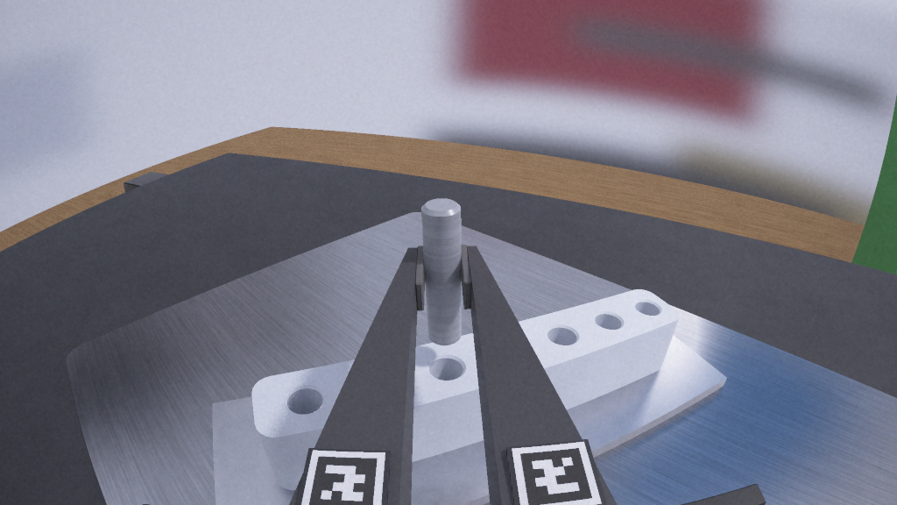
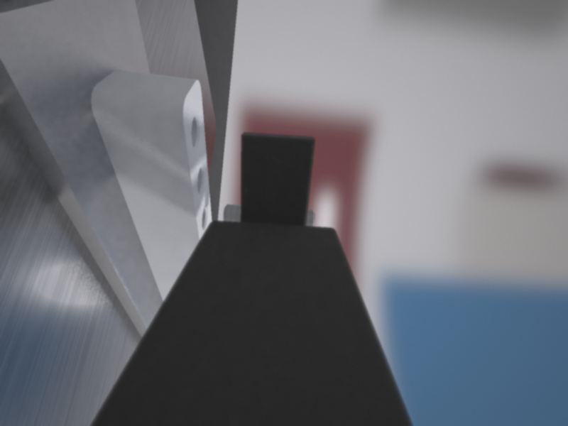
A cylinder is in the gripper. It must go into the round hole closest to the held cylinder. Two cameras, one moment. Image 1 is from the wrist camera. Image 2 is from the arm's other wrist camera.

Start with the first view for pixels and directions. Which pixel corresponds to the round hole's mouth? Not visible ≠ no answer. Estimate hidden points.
(446, 367)
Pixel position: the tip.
(444, 336)
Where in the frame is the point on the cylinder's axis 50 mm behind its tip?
(441, 228)
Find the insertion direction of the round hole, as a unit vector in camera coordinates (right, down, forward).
[-0.04, 0.89, 0.45]
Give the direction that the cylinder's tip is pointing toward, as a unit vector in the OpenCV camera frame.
[0.01, 0.87, 0.49]
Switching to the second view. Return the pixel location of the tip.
(224, 214)
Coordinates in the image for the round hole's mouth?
(204, 217)
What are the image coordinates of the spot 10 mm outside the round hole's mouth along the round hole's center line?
(220, 218)
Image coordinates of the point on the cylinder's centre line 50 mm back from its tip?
(300, 218)
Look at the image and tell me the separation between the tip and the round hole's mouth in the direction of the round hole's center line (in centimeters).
1.18 cm
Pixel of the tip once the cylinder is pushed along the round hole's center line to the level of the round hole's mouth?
(206, 212)
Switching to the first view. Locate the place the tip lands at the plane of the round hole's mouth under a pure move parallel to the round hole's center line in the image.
(444, 358)
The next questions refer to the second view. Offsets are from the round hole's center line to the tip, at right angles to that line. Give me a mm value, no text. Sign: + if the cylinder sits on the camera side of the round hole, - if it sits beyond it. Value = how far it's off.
-4.7
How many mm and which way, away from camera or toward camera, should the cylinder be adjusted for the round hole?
4.7 mm toward the camera.
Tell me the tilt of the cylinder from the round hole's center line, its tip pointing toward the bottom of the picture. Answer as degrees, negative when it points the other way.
+1.4
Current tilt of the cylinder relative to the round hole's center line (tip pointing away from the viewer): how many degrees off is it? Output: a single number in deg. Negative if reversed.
+3.9
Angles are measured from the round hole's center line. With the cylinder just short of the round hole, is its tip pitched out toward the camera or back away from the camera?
Back away from the camera
